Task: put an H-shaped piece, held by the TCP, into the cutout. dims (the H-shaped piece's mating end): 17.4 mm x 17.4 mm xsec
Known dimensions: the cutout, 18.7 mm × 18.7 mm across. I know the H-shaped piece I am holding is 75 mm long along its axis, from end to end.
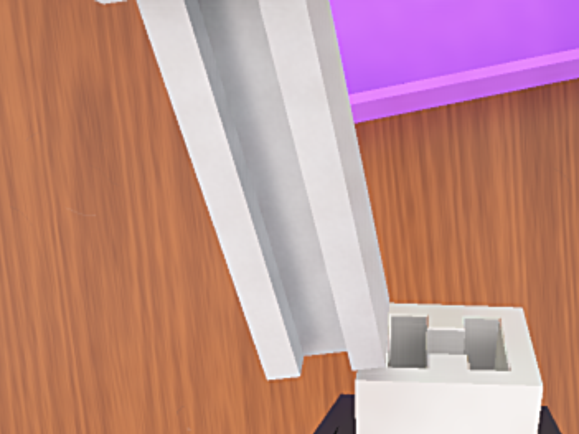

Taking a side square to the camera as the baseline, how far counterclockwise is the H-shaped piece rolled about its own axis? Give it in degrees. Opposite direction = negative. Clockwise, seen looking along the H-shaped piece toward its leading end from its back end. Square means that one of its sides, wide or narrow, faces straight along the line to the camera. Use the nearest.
-14
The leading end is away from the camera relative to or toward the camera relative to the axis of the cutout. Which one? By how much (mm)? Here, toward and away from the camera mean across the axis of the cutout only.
toward, 6.0 mm
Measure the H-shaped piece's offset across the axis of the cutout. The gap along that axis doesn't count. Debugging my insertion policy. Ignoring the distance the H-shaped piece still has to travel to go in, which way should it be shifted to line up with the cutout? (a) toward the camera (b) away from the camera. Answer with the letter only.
b
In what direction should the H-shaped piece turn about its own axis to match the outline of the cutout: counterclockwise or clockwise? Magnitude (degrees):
counterclockwise, 1 degree
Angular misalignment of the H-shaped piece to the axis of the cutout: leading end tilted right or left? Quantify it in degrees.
right, 10 degrees
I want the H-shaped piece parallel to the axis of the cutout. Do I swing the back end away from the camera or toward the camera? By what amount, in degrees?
away, 9 degrees
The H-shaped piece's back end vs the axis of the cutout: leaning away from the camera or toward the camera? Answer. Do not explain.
toward
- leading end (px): (331, 338)
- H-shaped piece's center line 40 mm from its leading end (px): (260, 71)
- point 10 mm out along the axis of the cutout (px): (450, 283)
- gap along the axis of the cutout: 3.0 mm
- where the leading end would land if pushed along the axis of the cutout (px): (331, 355)
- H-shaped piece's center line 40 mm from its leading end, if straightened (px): (324, 56)
